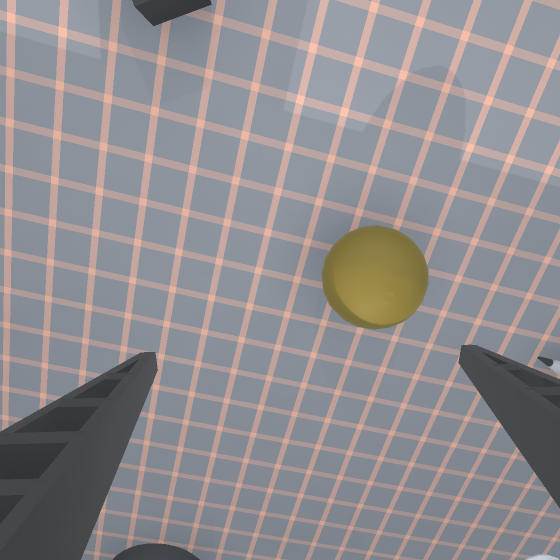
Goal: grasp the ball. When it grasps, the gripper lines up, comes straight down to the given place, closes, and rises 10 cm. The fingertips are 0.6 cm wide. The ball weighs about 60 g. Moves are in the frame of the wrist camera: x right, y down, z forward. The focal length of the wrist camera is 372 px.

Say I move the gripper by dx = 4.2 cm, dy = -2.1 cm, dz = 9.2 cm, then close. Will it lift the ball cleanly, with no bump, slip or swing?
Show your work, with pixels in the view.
Open fingertips: (290, 285) and (455, 282)
Their height above the table: 3.6 cm
Way in: clear.
The fingers overlap it by 2.2 cm from their tips.
Width at the pads: 5.5 cm
Once gripped, the pads press on it about 10° from head-on.
Weight: about 60 g
Center of mass: (373, 277), 0.1 cm horizontally from the middle of where it's gripped
The pads can hold that.
Answer: Yes

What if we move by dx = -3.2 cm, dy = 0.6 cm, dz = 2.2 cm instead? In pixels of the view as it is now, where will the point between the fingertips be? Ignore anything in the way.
(214, 361)

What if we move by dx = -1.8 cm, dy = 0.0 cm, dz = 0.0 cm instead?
(248, 357)

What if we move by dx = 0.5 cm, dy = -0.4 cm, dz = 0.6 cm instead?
(324, 340)

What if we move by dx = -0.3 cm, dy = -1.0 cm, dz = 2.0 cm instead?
(295, 317)

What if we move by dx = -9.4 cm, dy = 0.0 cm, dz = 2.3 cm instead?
(43, 344)

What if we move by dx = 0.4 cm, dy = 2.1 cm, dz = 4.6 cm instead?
(309, 383)

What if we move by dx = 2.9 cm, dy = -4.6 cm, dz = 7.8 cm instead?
(353, 234)
